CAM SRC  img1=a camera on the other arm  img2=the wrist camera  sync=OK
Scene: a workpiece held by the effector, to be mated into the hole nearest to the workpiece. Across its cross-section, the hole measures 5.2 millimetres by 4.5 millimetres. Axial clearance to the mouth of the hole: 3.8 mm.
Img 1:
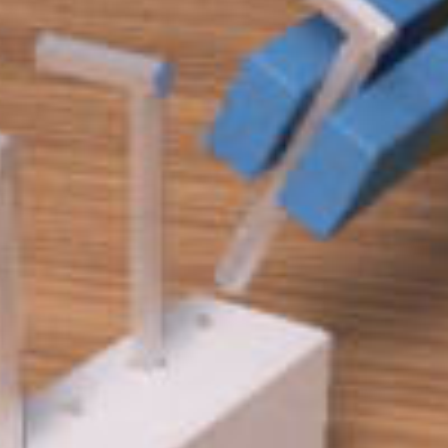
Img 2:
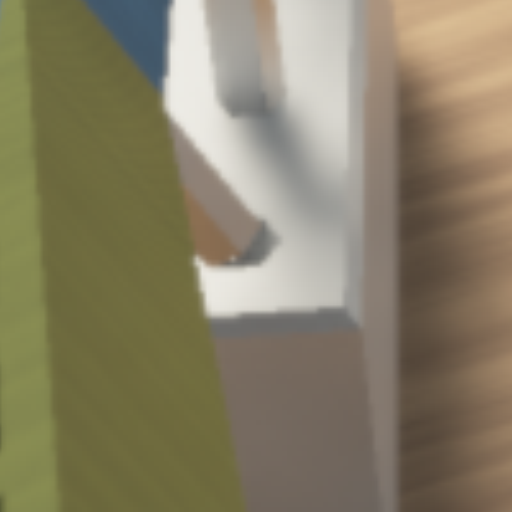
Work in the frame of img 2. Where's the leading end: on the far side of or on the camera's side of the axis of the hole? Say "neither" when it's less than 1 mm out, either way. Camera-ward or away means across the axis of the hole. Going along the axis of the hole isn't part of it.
Camera's side
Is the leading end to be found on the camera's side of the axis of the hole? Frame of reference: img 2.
Yes
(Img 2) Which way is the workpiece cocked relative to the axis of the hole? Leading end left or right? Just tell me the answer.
Right
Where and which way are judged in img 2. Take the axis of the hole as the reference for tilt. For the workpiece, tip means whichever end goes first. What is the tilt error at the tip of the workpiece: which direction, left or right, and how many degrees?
Right, 27°
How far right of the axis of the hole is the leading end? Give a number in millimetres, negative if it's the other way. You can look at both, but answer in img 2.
-0.6
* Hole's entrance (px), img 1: [210, 321]
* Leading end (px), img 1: [227, 284]
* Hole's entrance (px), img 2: [241, 243]
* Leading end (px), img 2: [231, 242]
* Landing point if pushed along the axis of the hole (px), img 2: [237, 289]
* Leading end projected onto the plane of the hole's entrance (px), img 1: [226, 310]
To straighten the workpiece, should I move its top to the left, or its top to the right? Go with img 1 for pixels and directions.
Top to the left
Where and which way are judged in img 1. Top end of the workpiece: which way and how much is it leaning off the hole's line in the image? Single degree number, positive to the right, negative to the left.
22°
